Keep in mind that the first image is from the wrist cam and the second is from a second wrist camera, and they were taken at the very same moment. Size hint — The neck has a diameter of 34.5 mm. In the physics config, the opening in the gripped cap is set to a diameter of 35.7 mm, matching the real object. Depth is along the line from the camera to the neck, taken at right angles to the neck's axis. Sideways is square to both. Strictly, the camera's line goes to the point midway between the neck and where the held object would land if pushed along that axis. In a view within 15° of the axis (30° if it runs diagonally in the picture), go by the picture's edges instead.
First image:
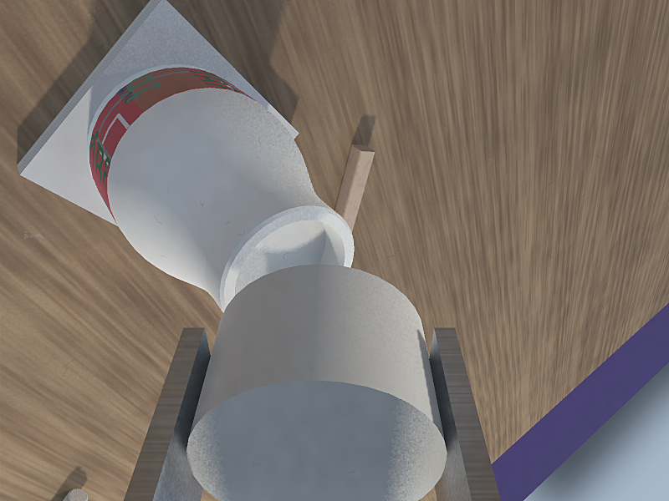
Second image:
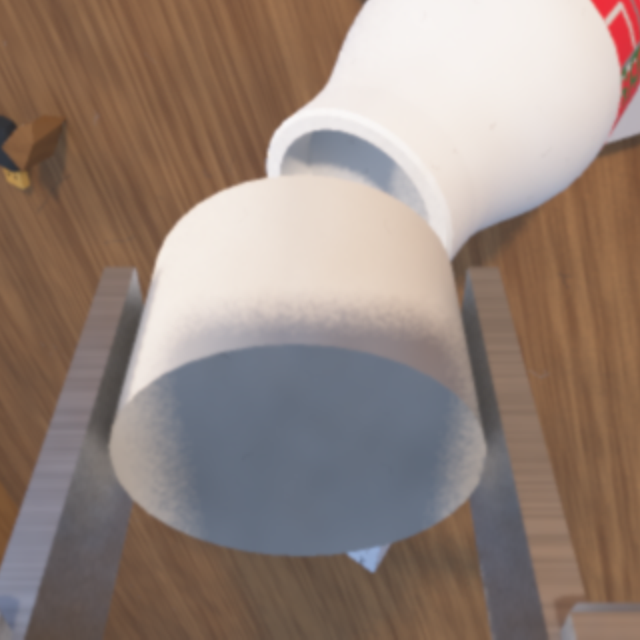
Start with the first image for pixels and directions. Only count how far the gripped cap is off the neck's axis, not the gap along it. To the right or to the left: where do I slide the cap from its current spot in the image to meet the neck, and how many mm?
To the right, 5.0 mm
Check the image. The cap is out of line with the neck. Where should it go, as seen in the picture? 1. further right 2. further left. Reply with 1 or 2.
1
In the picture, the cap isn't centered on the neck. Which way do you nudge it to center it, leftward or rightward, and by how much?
Rightward, 5.0 mm
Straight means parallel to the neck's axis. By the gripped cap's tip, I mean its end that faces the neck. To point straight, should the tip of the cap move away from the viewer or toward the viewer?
toward
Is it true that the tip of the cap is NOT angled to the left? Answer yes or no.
yes
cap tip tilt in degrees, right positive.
29
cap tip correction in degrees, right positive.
-29
